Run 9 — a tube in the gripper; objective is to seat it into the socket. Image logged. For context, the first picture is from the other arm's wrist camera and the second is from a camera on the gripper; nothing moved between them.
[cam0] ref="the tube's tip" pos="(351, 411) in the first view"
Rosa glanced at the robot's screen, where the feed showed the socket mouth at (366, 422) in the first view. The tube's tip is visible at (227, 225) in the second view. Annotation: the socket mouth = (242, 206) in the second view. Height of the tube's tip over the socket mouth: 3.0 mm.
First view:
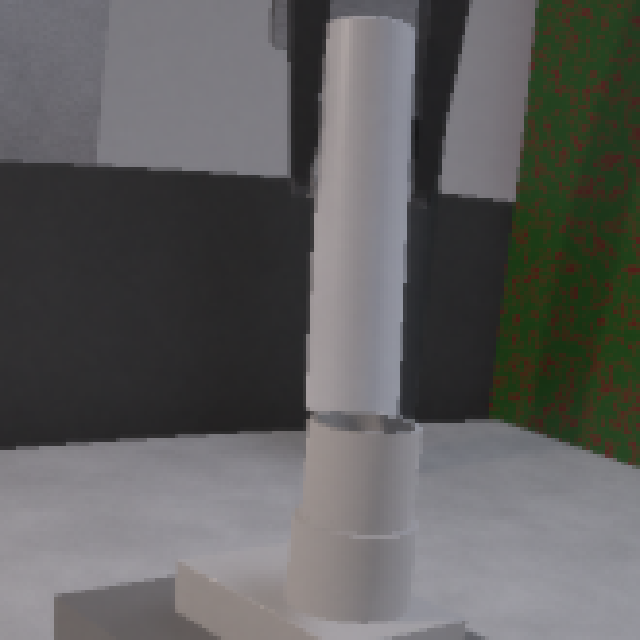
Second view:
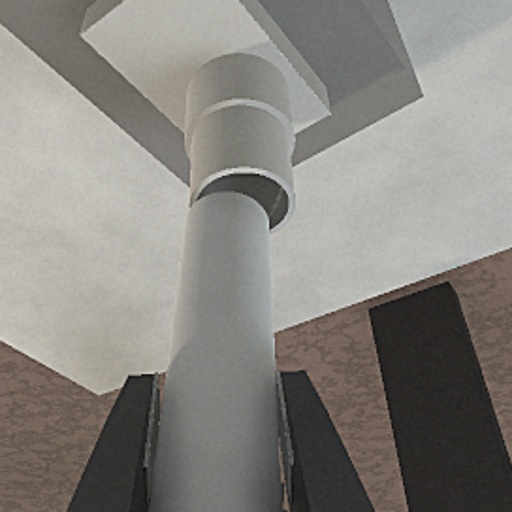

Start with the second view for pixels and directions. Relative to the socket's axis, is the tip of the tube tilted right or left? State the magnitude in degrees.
right, 2°
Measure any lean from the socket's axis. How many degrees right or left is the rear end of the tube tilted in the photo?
2° left.
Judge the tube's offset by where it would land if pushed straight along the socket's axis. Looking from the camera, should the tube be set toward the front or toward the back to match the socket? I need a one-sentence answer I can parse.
It should be set toward the front.
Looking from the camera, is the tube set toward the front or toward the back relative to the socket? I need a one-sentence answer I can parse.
It is set toward the back.
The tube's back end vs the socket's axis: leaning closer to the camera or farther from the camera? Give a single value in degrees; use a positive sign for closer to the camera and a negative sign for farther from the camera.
10
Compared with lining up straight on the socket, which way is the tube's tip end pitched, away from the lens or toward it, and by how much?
Away from the lens, 10°
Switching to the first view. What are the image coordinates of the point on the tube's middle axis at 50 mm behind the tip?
(361, 204)
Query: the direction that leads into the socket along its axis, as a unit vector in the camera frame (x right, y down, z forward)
[-0.10, 0.93, 0.35]
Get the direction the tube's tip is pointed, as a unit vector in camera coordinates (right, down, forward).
[-0.05, 0.98, 0.18]
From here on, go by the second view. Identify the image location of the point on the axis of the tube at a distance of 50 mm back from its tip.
(220, 384)
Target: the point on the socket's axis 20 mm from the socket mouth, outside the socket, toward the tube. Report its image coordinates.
(245, 267)
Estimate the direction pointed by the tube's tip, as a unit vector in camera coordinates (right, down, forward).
[0.02, -0.60, 0.80]
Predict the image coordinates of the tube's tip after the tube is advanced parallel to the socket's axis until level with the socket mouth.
(226, 217)
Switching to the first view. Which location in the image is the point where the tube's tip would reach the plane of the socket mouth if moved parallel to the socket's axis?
(350, 424)
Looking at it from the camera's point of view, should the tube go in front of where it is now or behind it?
behind
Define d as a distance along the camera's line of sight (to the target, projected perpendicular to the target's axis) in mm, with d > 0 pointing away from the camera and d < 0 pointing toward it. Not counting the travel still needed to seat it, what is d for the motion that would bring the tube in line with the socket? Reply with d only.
4
